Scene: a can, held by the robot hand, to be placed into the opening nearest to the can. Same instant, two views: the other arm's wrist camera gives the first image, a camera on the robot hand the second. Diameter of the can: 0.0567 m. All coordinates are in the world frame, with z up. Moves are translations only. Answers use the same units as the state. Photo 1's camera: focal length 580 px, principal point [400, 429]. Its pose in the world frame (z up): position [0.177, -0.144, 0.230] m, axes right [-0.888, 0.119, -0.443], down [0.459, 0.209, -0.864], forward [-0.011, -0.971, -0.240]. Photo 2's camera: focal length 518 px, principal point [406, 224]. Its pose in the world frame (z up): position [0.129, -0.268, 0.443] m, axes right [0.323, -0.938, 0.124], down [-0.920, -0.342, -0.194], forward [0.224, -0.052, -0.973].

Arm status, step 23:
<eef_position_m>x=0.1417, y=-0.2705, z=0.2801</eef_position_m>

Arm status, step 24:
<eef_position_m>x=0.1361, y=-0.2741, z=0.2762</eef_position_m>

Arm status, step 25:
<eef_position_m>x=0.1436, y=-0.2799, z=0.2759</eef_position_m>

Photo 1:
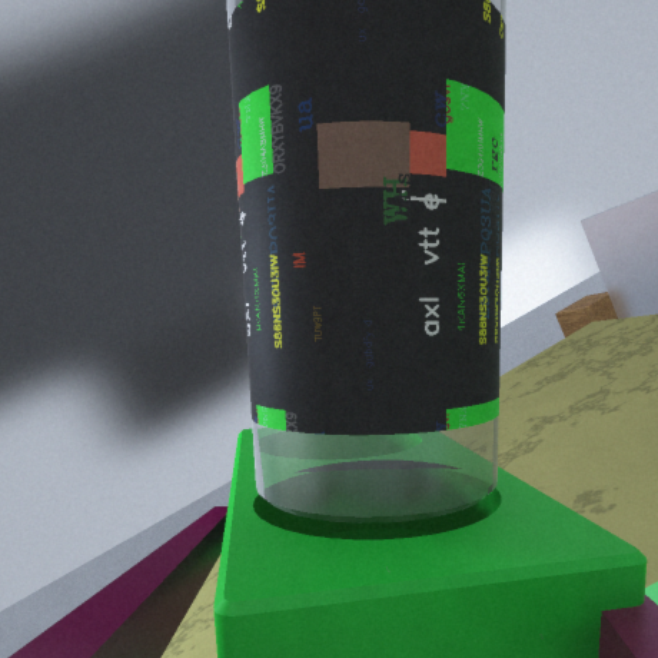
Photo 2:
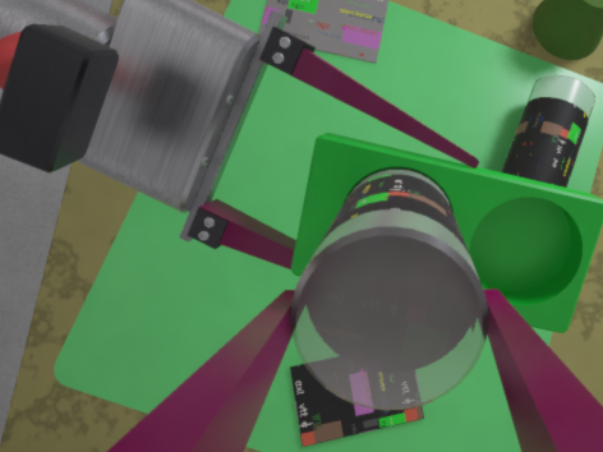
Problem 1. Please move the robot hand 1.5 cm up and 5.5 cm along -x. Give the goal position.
x=0.0886, y=-0.2799, z=0.2909

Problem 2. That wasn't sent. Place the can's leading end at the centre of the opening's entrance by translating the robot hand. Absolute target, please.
x=0.1446, y=-0.2798, z=0.2739
